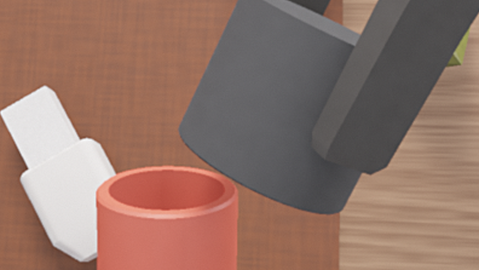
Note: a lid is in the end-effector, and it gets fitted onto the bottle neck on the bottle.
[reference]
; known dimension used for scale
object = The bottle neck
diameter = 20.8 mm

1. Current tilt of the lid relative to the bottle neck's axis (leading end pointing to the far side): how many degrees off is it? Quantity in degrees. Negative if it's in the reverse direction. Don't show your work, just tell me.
-1
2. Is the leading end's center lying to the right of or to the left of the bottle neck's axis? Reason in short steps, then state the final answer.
Leading end at (260, 167), bottle neck at (166, 188)
Gap along the axis ≈ 5.2 mm
Pushed straight on, it lands at (259, 202)
Its miss has a component of 92.6 px right
Scale that way ≈ 6.99 px/mm
Offset = 92.6 / 6.99 = 13.2 mm
So: right
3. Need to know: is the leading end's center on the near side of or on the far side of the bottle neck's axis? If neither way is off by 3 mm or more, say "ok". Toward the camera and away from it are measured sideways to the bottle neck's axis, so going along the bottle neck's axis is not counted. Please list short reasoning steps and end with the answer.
Leading end at (260, 167), bottle neck at (166, 188)
Gap along the axis ≈ 5.2 mm
Pushed straight on, it lands at (259, 202)
Its miss has a component of 12.8 px to the near side
Scale that way ≈ 2.49 px/mm
Offset = 12.8 / 2.49 = 5.1 mm
So: near side
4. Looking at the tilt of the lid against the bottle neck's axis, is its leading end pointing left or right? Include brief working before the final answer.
Leading end at (260, 167)
20 mm back along its center line: (324, 36)
If it were straight, that would be at (263, 23)
The difference has a component of 62.1 px right
At about 7.55 px/mm, that's 62.1 / 7.55 = 8.2 mm
Its tail end leans asin(8.2 / 20) = 24° that way, so its leading end points left
So: left
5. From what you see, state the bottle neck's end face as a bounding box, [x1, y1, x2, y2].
[98, 166, 234, 214]
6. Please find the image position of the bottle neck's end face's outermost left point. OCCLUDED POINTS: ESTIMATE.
(98, 187)
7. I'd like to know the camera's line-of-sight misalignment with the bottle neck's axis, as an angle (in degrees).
70°
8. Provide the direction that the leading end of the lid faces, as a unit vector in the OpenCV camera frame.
[-0.41, 0.89, 0.22]
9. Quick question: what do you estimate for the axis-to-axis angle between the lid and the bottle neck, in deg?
24°
